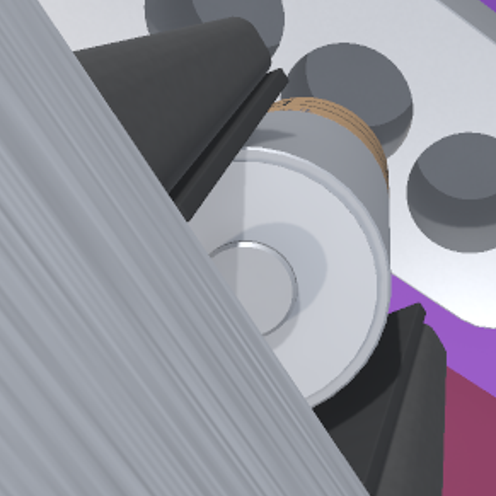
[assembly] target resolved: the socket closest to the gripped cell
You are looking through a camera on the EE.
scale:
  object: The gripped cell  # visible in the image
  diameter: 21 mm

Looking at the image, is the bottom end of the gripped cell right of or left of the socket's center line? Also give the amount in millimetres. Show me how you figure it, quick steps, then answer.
Tip at [306, 178], socket at [347, 107]
Gap along the axis ≈ 47.3 mm
Pushed straight in, it lands at [342, 104]
Its miss has a component of 4.6 px left
Scale that way ≈ 6.14 px/mm
Offset = 4.6 / 6.14 = 0.7 mm
Answer: 0.7 mm left

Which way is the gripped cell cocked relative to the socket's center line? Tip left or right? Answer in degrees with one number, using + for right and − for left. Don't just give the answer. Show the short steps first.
Tip at [306, 178]
50 mm back along its center line: [271, 243]
If it were straight, that would be at [236, 321]
The difference has a component of 40.8 px right
At about 11.43 px/mm, that's 40.8 / 11.43 = 3.6 mm
Its rear end leans asin(3.6 / 50) = 4° that way, so its tip points left
Answer: -4

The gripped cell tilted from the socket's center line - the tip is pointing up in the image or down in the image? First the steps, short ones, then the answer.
Tip at [306, 178]
50 mm back along its center line: [271, 243]
If it were straight, that would be at [236, 321]
The difference has a component of 74.8 px up in the image
At about 10.47 px/mm, that's 74.8 / 10.47 = 7.1 mm
Its rear end leans asin(7.1 / 50) = 8° that way, so its tip points down in the image
Answer: Down

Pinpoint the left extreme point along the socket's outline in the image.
[280, 109]

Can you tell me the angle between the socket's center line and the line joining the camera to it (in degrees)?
13
